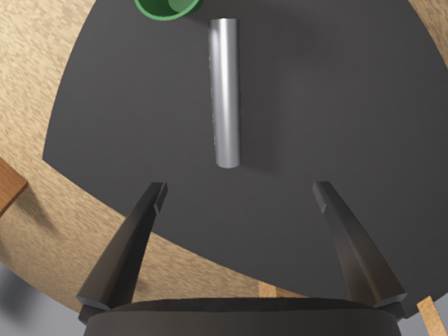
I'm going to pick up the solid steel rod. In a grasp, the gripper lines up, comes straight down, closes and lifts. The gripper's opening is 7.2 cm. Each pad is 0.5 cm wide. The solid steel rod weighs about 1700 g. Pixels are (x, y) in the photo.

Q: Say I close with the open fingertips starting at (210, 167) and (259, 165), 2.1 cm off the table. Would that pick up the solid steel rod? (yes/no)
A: no
